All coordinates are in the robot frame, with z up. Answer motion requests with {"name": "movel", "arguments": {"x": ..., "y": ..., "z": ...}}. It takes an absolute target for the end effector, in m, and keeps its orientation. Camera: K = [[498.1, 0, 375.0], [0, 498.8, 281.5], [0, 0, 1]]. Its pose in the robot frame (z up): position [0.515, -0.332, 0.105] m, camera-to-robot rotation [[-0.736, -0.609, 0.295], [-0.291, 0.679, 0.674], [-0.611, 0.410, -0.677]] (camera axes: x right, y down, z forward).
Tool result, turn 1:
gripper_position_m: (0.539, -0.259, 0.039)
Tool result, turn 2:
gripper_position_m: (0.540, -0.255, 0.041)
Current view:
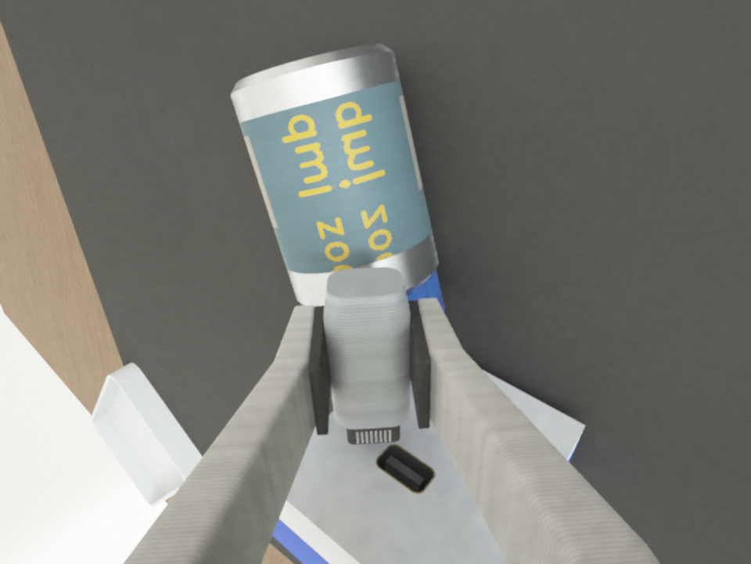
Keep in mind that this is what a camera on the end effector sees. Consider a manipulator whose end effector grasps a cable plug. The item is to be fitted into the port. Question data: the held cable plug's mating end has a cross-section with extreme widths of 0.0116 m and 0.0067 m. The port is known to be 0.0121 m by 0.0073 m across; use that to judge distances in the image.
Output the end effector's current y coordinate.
-0.255
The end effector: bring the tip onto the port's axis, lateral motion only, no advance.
{"name": "movel", "arguments": {"x": 0.532, "y": -0.257, "z": 0.040}}
